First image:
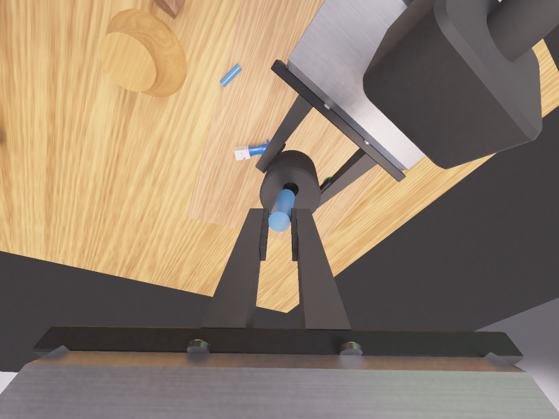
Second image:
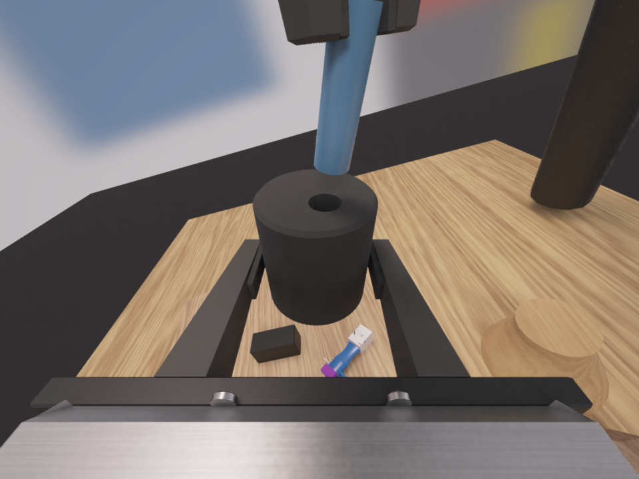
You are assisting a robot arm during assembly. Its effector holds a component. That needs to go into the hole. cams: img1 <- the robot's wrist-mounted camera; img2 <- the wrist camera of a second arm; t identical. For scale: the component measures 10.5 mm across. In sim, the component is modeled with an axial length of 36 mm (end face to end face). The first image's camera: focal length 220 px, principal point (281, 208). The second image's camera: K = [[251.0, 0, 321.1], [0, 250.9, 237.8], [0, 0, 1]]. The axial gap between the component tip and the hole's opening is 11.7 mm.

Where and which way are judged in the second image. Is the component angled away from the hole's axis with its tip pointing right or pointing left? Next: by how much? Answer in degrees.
6° left
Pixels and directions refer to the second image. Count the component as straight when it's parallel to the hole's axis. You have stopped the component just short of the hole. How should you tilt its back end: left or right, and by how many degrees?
Left, 6°
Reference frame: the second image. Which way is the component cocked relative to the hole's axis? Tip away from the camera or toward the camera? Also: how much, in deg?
3° away
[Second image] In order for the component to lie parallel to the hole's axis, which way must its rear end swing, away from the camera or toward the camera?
away
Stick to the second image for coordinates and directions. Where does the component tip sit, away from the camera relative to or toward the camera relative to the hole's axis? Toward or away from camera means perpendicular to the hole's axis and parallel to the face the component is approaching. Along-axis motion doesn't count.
away
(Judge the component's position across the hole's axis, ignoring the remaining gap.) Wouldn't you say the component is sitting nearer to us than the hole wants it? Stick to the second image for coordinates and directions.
No
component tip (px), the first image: (286, 197)
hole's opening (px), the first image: (290, 189)
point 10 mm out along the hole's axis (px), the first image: (290, 196)
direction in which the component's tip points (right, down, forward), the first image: [0.12, -0.37, 0.92]
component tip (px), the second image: (331, 165)
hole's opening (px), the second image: (325, 202)
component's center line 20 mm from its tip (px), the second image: (343, 89)
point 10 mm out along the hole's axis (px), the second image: (325, 173)
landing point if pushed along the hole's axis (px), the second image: (330, 200)
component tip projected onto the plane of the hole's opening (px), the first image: (287, 189)
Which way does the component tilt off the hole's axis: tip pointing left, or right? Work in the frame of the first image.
right
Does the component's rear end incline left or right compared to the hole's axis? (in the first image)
left
